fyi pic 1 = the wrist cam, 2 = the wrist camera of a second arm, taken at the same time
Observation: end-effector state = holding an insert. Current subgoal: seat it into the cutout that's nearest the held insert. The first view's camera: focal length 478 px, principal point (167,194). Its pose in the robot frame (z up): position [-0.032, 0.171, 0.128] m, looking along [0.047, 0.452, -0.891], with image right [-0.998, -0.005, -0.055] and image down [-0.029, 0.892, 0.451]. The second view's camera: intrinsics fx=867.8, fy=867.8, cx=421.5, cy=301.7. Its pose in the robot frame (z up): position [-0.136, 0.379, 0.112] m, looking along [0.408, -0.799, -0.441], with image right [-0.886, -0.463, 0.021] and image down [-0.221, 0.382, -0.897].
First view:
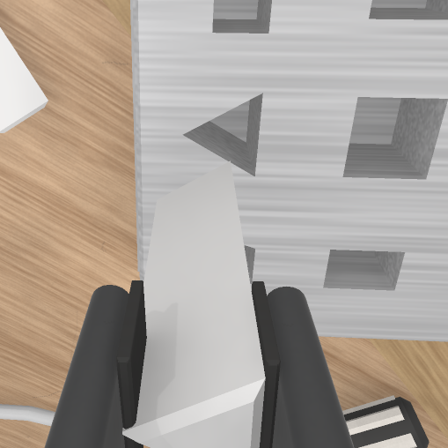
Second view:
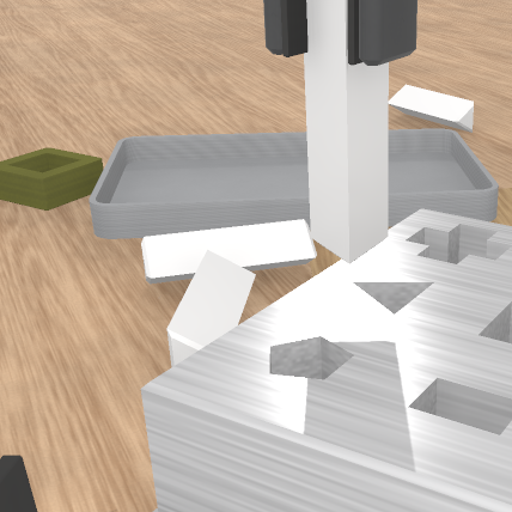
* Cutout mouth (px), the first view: (233,136)
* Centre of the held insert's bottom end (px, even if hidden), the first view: (204,197)
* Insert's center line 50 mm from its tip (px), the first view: (210,373)
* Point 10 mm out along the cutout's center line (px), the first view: (236,151)
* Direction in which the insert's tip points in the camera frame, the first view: [0.06, -0.45, 0.89]
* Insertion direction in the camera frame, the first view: [0.06, -0.45, 0.89]
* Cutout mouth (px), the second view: (393,292)
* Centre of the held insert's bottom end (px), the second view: (349,250)
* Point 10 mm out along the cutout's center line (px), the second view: (394,255)
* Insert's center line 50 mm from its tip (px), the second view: (345,29)
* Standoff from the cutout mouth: 13.4 mm
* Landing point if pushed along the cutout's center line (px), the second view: (350,301)
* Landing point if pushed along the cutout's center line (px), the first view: (204,172)
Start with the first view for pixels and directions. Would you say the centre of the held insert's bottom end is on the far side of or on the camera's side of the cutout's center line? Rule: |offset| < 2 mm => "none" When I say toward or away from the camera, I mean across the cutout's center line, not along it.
Far side
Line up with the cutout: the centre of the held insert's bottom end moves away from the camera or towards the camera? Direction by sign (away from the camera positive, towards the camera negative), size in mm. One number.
-8.6
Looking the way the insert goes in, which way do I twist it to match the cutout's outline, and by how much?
Clockwise, 2°
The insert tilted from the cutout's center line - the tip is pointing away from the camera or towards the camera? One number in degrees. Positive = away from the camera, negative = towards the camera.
0
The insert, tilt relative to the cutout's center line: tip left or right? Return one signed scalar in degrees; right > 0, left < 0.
0
